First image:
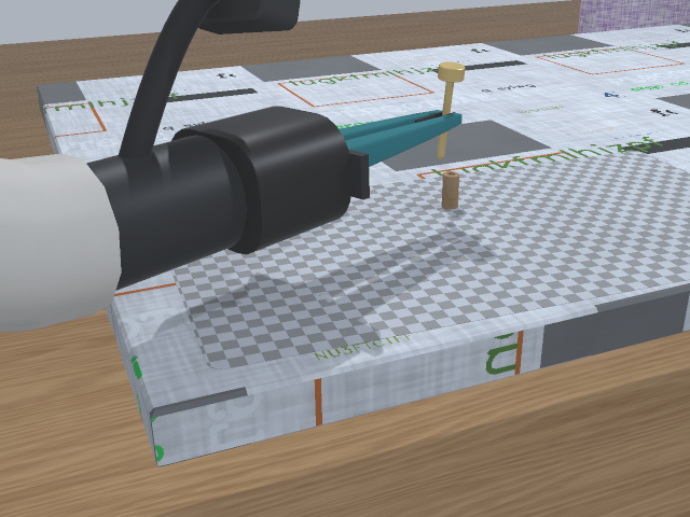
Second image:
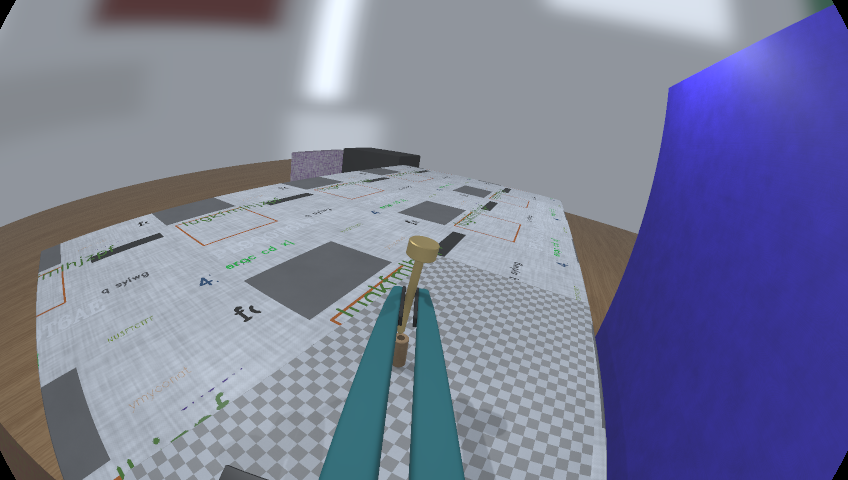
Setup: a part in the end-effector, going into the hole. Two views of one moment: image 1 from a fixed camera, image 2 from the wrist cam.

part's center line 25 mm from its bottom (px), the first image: [444, 123]
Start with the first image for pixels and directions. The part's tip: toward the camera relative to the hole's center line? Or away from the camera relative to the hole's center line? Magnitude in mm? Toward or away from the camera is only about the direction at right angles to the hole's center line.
7.8 mm toward
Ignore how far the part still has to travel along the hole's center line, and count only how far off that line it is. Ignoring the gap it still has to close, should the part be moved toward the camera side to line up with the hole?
No
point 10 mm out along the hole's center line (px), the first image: [451, 159]
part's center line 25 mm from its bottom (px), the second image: [408, 301]
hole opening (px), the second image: [401, 337]
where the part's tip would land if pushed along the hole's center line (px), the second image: [397, 348]
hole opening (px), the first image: [451, 173]
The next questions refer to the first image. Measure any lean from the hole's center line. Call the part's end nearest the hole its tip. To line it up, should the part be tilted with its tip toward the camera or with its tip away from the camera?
Tilt it 4° with its tip toward the camera.
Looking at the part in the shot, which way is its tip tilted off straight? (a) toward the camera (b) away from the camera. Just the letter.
b
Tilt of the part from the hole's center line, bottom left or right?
left
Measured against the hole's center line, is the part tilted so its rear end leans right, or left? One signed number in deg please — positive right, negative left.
5
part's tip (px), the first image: [440, 159]
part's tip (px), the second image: [399, 333]
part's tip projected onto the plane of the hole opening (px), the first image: [439, 177]
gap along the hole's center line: 12.1 mm
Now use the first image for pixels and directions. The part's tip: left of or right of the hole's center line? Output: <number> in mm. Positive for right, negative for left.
-7.6
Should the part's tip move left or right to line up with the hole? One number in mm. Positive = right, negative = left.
7.6
